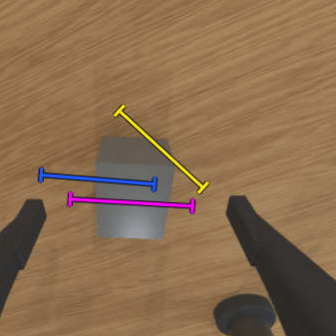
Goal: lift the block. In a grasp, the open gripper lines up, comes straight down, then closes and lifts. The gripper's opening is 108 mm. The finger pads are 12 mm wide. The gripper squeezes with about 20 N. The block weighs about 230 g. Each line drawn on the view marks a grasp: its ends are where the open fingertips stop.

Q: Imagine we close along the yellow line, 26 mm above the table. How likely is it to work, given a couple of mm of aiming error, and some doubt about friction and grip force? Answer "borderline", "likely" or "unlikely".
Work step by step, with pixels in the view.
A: Open fingertips: (119, 110) and (203, 187)
Way in: clear.
The fingers overlap it by 24 mm from their tips.
They meet a corner or a slope.
That's too steep for friction to hold.
Answer: unlikely
